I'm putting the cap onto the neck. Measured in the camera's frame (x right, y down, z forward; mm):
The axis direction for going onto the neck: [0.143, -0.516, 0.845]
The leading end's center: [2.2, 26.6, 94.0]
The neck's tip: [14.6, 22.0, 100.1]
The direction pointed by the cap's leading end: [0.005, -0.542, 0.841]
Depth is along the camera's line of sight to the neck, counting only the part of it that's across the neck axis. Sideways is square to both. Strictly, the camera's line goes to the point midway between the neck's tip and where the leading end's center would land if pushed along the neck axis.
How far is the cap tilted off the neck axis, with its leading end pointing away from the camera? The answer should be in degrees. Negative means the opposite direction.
-1

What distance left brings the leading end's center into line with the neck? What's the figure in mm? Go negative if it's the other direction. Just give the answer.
-11

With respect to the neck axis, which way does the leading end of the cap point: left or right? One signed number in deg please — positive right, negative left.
-8

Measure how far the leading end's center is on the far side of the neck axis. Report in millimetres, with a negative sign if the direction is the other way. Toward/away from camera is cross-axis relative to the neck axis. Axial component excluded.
1
